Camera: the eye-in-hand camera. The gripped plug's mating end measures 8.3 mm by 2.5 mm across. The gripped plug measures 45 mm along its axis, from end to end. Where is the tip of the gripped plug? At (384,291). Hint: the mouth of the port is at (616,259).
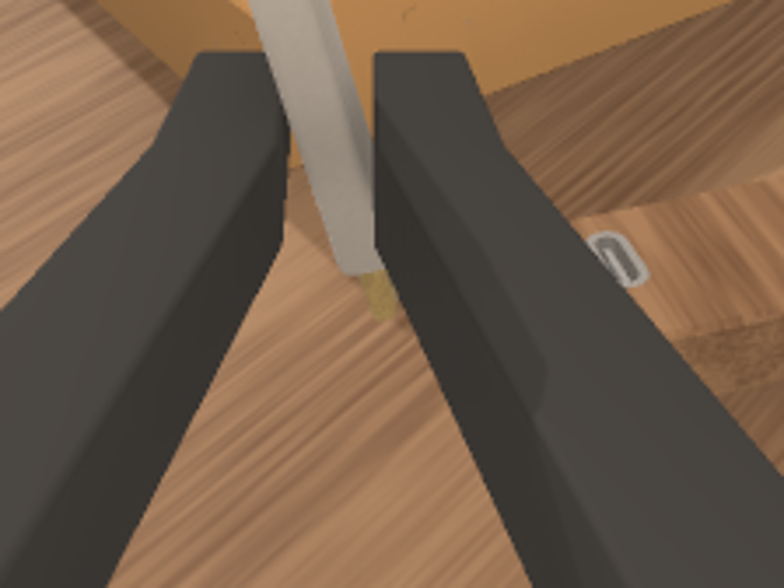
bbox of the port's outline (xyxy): [594, 237, 639, 282]
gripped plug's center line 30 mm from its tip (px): (300,33)
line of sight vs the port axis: 55°
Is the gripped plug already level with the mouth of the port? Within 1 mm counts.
no
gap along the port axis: 9 mm
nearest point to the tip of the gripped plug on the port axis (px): (612,183)
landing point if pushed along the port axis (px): (394,370)
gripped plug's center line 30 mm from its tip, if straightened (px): (347,1)
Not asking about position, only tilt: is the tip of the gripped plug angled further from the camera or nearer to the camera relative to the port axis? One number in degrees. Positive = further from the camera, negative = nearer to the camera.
8
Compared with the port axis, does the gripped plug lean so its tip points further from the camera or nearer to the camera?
further
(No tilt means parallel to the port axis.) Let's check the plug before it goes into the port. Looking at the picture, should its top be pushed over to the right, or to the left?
Right
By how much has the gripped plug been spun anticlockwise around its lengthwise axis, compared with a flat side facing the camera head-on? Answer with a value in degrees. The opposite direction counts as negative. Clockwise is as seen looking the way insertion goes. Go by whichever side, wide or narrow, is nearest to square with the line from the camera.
-10
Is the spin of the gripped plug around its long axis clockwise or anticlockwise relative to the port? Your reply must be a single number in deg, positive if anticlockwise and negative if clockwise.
-11
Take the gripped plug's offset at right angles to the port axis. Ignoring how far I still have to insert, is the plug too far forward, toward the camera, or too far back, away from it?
It's too far forward.
